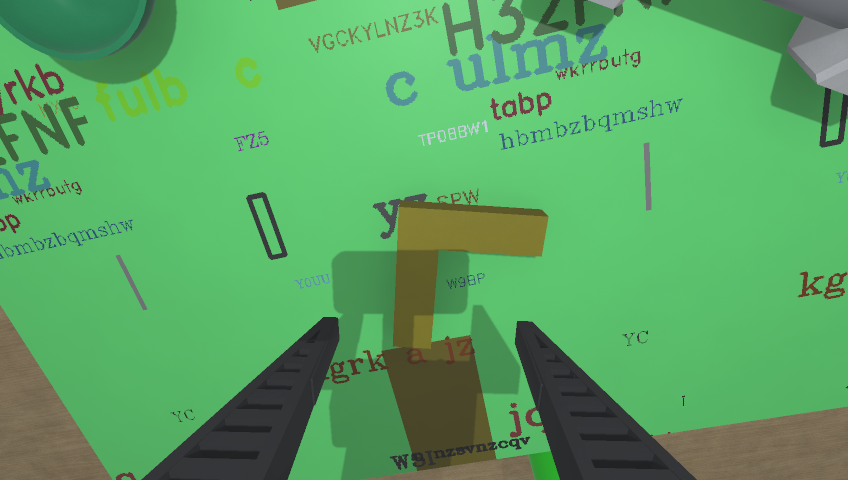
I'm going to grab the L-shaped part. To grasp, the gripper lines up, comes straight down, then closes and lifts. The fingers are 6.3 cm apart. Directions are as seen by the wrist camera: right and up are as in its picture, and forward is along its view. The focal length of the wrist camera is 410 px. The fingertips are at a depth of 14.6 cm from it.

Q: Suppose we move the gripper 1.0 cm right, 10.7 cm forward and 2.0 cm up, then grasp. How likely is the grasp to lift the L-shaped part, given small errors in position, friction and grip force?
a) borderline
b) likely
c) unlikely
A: b
